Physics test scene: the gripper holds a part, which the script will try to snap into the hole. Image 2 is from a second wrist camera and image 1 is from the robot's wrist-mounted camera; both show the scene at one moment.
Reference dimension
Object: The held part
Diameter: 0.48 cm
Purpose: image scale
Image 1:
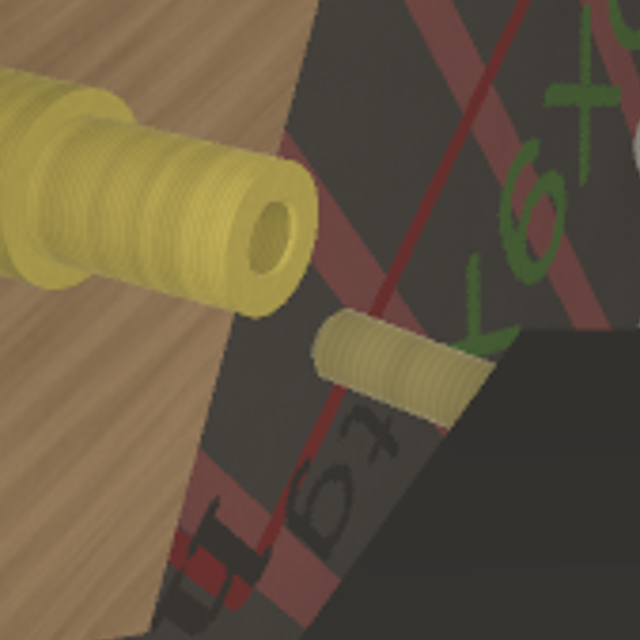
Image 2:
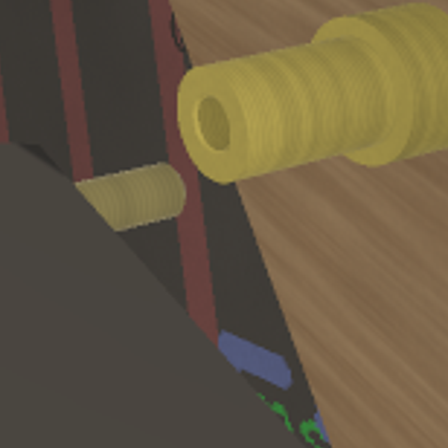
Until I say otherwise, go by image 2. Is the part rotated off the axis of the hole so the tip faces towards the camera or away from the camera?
Away
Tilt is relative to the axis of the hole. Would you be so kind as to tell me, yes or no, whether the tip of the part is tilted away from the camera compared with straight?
Yes
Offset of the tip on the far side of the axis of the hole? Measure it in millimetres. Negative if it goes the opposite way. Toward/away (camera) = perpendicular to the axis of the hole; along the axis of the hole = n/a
-6.1
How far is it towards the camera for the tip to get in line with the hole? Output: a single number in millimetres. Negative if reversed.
-6.1
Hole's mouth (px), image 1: (273, 238)
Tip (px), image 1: (327, 339)
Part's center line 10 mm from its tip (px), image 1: (454, 389)
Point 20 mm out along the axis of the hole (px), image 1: (519, 301)
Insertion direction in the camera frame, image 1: [-0.92, -0.18, 0.35]
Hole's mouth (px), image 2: (211, 124)
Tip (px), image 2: (173, 188)
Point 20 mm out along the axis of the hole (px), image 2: (28, 166)
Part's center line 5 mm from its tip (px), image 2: (128, 199)
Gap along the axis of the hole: 9.5 mm
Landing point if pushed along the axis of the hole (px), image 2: (261, 166)
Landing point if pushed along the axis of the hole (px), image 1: (210, 307)
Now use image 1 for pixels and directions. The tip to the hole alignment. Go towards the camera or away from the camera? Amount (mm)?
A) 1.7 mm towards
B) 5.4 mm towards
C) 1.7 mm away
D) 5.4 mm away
D
